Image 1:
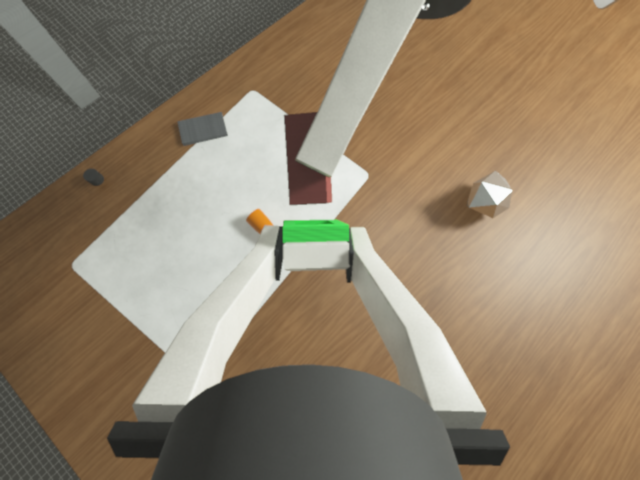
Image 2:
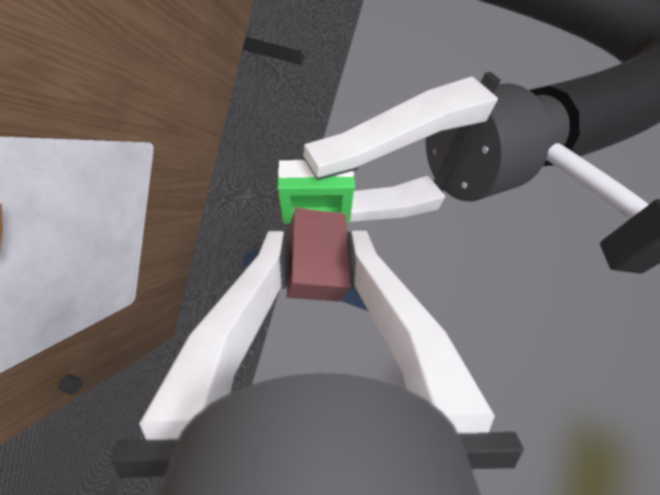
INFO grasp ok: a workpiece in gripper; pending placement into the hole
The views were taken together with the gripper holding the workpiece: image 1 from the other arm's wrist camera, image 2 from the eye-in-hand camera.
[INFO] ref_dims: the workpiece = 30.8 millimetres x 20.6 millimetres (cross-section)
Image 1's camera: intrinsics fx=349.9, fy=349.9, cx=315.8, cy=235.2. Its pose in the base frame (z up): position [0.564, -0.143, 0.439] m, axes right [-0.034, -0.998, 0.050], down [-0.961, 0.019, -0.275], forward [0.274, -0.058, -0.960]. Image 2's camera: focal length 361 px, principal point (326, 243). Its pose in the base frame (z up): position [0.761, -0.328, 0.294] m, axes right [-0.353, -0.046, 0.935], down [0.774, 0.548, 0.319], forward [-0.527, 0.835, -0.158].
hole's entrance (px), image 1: (312, 222)
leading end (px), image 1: (312, 204)
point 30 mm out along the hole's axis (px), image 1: (312, 169)
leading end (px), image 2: (316, 220)
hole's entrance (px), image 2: (316, 206)
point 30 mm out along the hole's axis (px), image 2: (317, 247)
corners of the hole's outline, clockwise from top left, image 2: (290, 195), (342, 194), (341, 216), (292, 217)
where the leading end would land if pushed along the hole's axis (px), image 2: (316, 206)
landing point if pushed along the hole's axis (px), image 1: (312, 222)
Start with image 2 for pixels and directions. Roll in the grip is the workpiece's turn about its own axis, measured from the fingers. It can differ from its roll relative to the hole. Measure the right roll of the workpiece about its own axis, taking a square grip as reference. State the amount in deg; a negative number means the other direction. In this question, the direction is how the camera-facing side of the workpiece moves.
13
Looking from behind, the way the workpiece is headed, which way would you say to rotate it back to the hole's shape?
Counterclockwise.
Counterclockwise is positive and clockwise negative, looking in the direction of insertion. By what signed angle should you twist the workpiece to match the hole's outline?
+13°
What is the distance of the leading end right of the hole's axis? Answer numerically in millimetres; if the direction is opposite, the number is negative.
0.0
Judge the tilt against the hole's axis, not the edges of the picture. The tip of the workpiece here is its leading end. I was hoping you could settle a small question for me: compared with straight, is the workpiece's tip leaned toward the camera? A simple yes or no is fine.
Yes
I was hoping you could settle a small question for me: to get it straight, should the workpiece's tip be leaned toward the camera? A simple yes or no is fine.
No
